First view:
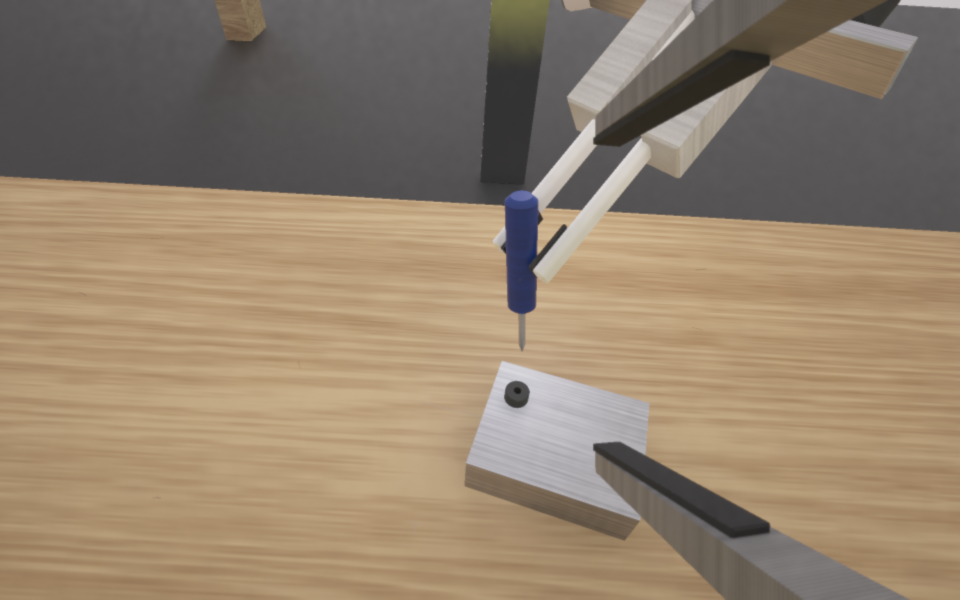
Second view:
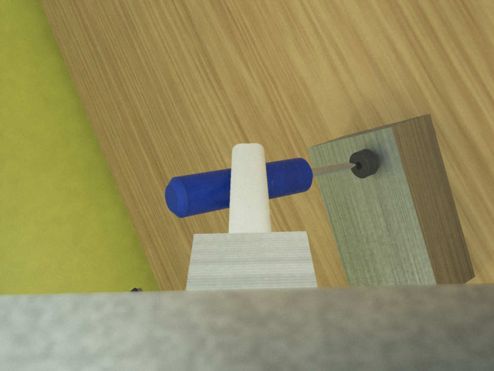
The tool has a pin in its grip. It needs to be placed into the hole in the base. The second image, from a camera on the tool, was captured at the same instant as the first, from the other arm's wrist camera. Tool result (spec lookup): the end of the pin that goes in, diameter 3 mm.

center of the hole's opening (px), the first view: (517, 390)
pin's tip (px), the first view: (522, 351)
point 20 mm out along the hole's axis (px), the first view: (523, 362)
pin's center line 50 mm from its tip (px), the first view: (521, 254)
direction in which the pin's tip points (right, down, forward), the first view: [0.06, 0.79, 0.61]
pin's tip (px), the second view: (355, 164)
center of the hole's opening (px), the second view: (358, 165)
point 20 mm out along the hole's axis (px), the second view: (320, 180)
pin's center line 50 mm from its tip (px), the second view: (241, 185)
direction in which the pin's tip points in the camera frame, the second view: [0.81, -0.15, 0.56]
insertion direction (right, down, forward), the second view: [0.83, -0.30, 0.48]
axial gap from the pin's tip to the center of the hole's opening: 11.8 mm
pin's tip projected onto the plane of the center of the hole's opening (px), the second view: (378, 156)
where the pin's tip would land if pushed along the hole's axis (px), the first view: (518, 367)
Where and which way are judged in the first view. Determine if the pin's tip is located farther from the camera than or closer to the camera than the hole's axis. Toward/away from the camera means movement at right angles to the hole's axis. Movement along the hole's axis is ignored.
farther
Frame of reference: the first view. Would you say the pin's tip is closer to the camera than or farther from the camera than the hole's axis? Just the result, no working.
farther
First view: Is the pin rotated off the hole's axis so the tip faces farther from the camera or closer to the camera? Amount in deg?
closer, 6°
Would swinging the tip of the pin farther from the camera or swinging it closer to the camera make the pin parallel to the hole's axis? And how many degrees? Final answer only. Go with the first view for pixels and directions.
farther, 6°
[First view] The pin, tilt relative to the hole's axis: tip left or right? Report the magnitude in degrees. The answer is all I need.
right, 8°
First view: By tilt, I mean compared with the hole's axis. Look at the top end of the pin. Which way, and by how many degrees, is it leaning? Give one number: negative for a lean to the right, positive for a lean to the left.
+8°
